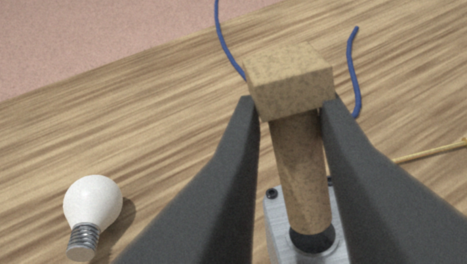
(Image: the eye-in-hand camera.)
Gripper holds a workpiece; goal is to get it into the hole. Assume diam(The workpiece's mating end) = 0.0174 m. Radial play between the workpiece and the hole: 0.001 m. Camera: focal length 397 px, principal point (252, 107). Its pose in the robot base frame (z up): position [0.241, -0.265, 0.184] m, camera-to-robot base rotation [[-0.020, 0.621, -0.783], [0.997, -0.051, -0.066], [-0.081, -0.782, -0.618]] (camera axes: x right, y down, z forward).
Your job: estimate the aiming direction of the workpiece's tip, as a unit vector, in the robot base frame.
[0.15, 0.12, -0.98]
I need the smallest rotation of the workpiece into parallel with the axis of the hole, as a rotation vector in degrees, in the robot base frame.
[-7, 9, 0]
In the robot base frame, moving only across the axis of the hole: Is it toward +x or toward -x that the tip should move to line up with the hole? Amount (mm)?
-x, 1.2 mm
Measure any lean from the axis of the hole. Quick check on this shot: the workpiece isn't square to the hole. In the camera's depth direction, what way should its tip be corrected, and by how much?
Away from the camera, 8°
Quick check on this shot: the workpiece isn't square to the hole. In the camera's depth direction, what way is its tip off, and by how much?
Toward the camera, 8°
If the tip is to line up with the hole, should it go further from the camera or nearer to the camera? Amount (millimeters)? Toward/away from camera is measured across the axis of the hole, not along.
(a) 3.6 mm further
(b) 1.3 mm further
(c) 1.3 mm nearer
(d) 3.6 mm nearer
b
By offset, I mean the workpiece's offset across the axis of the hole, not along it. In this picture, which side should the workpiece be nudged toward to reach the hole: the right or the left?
It should be nudged toward the right.
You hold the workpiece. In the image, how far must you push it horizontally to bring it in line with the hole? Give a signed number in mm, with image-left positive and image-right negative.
-1.0 mm
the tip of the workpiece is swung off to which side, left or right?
right
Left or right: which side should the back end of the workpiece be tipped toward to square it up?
Right
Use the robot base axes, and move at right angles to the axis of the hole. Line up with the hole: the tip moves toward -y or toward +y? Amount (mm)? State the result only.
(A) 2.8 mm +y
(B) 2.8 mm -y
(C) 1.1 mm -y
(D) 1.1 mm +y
D
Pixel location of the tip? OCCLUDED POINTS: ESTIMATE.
(310, 217)
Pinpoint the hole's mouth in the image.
(312, 232)
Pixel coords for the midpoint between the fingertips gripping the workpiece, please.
(288, 111)
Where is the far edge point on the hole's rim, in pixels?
(312, 213)
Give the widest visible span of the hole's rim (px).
47 px
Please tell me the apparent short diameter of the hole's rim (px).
40 px
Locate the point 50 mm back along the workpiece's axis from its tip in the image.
(291, 110)
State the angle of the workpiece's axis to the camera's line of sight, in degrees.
45°
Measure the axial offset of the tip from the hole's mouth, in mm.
12.0 mm
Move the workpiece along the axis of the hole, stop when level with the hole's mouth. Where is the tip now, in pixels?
(309, 235)
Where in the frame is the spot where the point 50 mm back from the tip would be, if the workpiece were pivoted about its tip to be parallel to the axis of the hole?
(311, 121)
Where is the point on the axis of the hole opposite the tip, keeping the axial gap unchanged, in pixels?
(312, 215)
